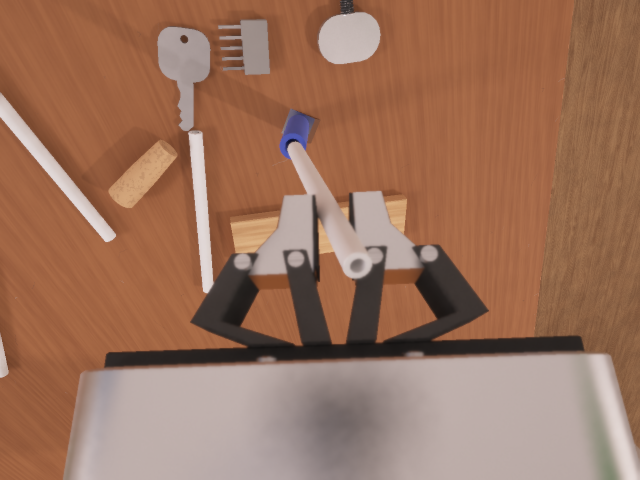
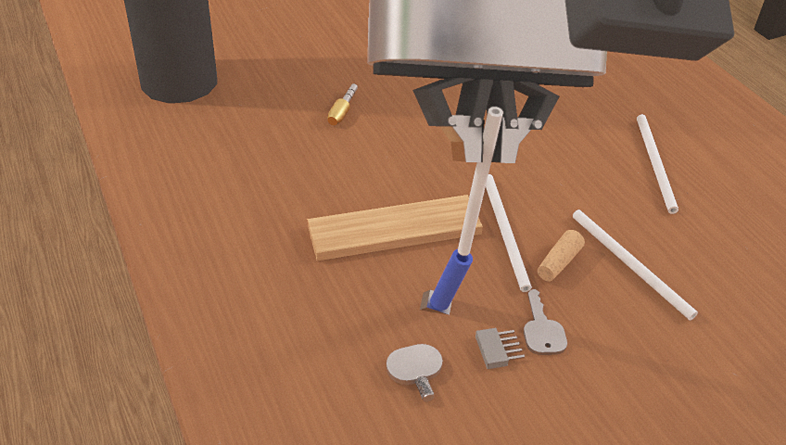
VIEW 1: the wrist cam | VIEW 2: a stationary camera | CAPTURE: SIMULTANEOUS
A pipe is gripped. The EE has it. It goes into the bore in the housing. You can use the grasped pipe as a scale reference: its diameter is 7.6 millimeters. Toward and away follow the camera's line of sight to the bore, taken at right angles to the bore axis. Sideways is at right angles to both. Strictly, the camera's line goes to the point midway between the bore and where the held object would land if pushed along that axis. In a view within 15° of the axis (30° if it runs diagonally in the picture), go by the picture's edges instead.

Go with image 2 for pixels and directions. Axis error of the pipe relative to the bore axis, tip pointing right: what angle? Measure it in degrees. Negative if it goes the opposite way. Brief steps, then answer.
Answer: Tip at [463, 250]
50 mm back along its center line: [476, 197]
If it were straight, that would be at [491, 195]
The difference has a component of 13.3 px left
At about 1.72 px/mm, that's 13.3 / 1.72 = 7.7 mm
Its rear end leans asin(7.7 / 50) = 9° that way, so its tip points right
Answer: 9

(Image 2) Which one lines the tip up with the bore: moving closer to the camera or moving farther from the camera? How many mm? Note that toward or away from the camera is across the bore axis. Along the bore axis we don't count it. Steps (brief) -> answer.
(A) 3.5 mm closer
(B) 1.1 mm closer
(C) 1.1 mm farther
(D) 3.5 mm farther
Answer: Image 2: tip at [463, 250], bore at [462, 256]
Image 1: tip at [295, 149], bore at [292, 146]
Let g be the gap along the axis, d the offset away from image 2's camera, and s the offset to the right in image 2
s ≈ -1.1 mm
In image 2 it looks 3.7 mm out along the axis: 0.72 g + 0.7 d = 3.7
In image 1 it looks 1.0 mm out along the axis: 0.27 g + 0.91 d - 0.31 s = 1.0
Solving: g = 6.2 mm, d = -1.1 mm
Answer: C

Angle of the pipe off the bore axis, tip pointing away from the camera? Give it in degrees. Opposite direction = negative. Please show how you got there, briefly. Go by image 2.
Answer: If it were straight, the pipe would be seen about 46° from end-on
It's seen about 40° from end-on
Its rear end leans 46 - 40 = 6° closer to the camera, so its tip points farther from the camera
Answer: 6
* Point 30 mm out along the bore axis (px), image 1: [288, 164]
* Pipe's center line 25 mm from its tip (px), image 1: [302, 163]
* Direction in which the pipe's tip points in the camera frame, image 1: [-0.19, -0.44, 0.88]
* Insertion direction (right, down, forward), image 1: [0.01, -0.46, 0.89]
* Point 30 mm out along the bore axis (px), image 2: [478, 225]
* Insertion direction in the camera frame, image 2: [-0.27, 0.67, 0.70]
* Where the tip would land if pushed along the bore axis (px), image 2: [460, 257]
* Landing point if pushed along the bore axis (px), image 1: [295, 146]

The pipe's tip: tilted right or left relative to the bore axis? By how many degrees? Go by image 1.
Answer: 11 deg left
